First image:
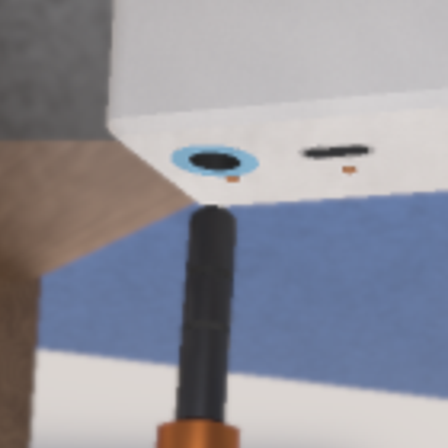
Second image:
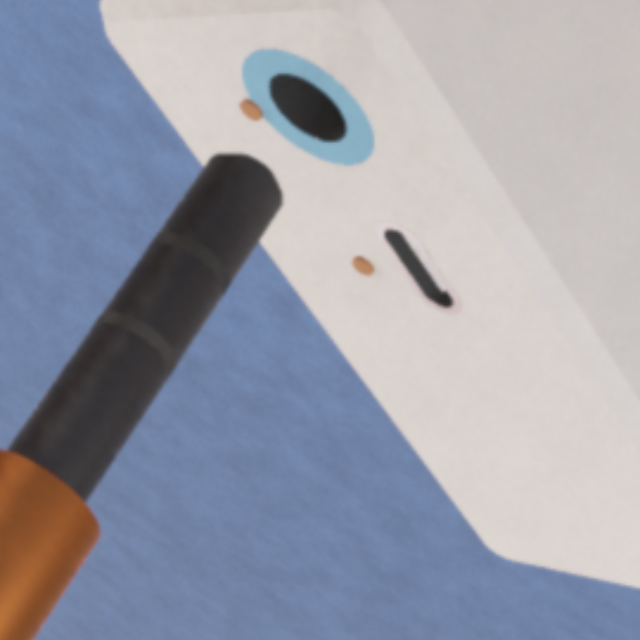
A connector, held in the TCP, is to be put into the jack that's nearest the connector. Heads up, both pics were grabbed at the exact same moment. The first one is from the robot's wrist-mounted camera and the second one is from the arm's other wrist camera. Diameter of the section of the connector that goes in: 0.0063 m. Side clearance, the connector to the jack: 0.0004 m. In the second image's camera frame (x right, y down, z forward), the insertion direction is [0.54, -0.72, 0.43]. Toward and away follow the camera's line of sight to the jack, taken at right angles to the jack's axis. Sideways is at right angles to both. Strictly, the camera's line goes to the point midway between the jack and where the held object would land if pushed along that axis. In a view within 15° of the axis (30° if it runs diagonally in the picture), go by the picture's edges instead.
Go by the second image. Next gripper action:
Swing the connector's back end 4 deg left and 5 deg away from the camera, pivoting on its tip. Then guide it straight in.
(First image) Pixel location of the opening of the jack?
(215, 161)
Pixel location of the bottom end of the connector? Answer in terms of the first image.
(214, 212)
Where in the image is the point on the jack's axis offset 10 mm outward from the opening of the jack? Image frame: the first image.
(212, 232)
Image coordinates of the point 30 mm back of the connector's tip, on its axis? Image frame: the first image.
(199, 429)
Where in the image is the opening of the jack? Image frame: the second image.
(307, 107)
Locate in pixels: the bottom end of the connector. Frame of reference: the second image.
(251, 174)
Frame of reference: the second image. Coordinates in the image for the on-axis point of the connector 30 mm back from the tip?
(32, 496)
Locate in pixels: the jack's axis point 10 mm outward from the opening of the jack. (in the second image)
(232, 202)
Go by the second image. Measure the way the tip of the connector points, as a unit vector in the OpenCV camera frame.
[0.46, -0.73, 0.50]
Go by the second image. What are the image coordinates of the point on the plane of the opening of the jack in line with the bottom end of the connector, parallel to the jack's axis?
(304, 107)
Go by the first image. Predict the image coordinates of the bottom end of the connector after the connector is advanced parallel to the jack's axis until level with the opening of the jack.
(215, 162)
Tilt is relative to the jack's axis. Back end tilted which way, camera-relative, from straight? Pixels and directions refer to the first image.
Toward the camera.
